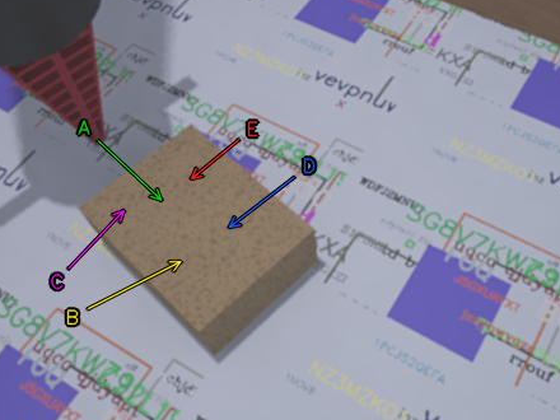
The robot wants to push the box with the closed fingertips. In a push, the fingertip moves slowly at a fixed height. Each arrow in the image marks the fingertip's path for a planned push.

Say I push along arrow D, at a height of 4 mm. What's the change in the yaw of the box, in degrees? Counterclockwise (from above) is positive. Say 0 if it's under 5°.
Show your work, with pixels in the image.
The push goes from (294, 177) to (229, 227).
In the image, it goes mostly left.
The center of mass is at (202, 235). Projected to the push's height, it's at (207, 247).
The push's line passes through the center of mass.
Pushing left, through the center of mass, slides it with almost no turn.
Answer: 0
